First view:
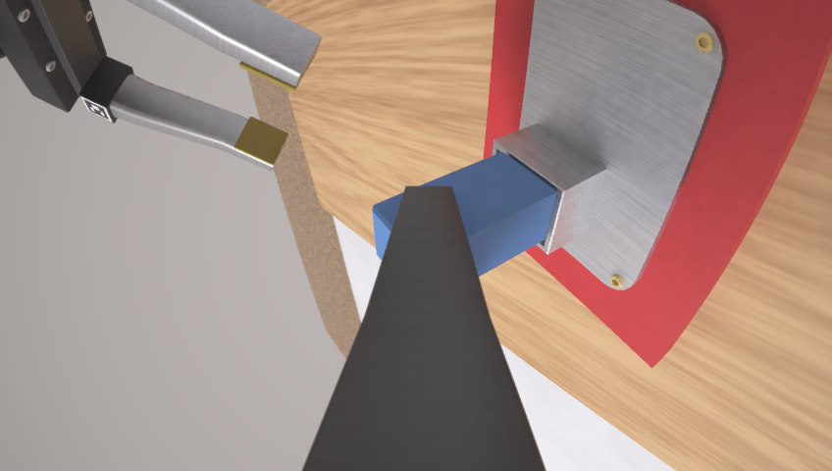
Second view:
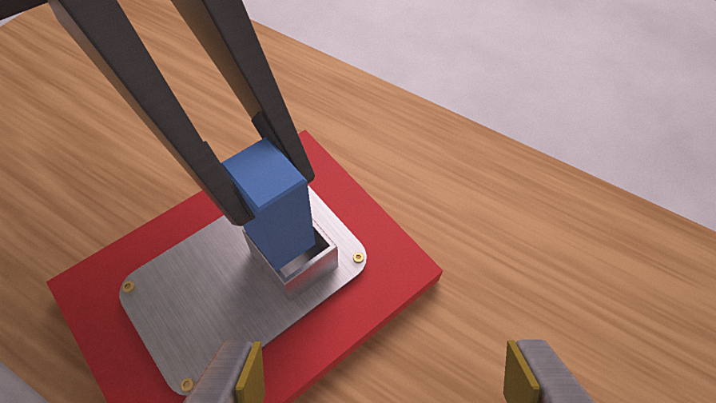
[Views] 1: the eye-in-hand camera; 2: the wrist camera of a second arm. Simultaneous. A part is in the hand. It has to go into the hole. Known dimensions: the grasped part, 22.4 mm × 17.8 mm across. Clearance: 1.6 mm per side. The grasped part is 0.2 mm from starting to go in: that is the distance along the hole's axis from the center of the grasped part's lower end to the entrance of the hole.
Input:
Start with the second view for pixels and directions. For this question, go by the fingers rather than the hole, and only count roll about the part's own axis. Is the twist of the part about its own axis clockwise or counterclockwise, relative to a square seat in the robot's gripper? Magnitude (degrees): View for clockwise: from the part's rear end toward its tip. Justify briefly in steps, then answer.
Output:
Across its tip, its midline runs from (262, 249) to (296, 226)
Square in the fingers, that would run from (262, 249) to (296, 226)
So it's rolled about 0°
Answer: 0°
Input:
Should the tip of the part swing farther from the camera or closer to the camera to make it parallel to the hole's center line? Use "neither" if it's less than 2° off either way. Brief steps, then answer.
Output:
Tip at (279, 238)
30 mm back along its center line: (269, 197)
If it were straight, that would be at (269, 196)
The difference has a component of 0.2 px closer to the camera
At about 2.5 px/mm, that's 0.2 / 2.5 = 0.1 mm
Its rear end leans asin(0.1 / 30) = 0° that way
Answer: neither
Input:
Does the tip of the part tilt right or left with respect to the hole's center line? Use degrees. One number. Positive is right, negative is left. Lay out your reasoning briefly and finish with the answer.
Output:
Tip at (279, 238)
30 mm back along its center line: (269, 197)
If it were straight, that would be at (269, 196)
The difference has a component of 0.3 px left
At about 3.03 px/mm, that's 0.3 / 3.03 = 0.1 mm
Its rear end leans asin(0.1 / 30) = 0° that way
Answer: 0
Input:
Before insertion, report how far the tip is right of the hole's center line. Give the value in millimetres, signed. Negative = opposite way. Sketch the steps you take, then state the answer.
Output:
Tip at (279, 238), hole at (289, 238)
Gap along the axis ≈ 0.2 mm
Pushed straight in, it lands at (279, 238)
Its miss has a component of 9.1 px left
Scale that way ≈ 2.6 px/mm
Offset = 9.1 / 2.6 = 3.5 mm
Answer: -3.5
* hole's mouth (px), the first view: (520, 197)
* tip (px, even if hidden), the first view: (526, 194)
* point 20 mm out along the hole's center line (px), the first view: (468, 222)
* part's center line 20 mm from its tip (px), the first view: (474, 219)
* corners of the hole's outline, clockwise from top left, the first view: (496, 148), (557, 193), (543, 247), (490, 201)
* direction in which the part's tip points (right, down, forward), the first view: [0.83, -0.39, 0.39]
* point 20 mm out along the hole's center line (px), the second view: (283, 212)
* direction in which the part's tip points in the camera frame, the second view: [-0.02, 0.52, 0.85]
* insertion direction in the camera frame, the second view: [-0.02, 0.53, 0.85]
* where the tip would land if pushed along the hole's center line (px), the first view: (527, 194)
